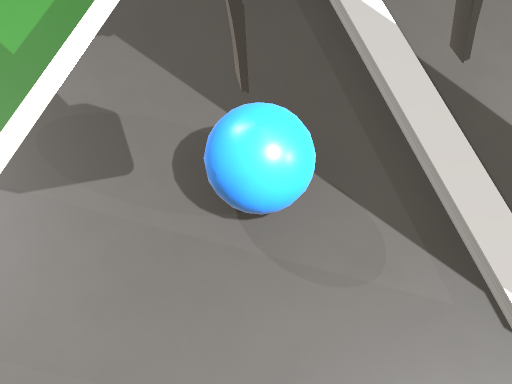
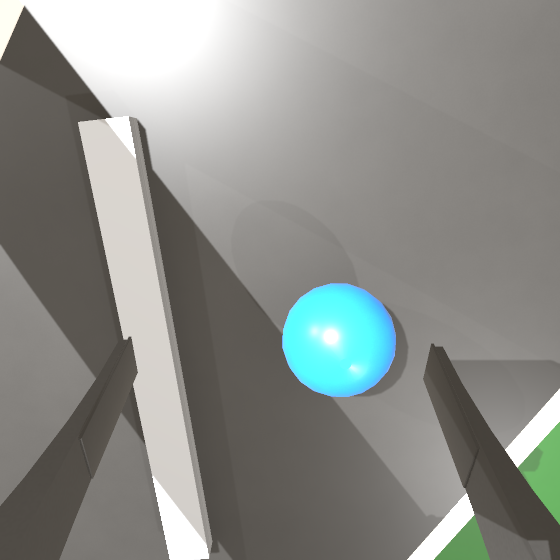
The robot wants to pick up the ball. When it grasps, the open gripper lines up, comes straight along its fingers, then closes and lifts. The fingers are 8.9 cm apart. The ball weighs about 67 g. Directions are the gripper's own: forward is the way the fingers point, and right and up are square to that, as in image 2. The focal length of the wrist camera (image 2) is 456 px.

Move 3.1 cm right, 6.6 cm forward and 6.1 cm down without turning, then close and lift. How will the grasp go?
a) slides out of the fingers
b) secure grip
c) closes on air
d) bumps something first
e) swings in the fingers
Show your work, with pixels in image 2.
Open fingertips: (253, 366) and (433, 370)
Their height above the table: 5.1 cm
Way in: clear.
The fingers overlap it by 0.8 cm from their tips.
They meet a corner or a slope.
That's too steep for friction to hold.
Answer: a
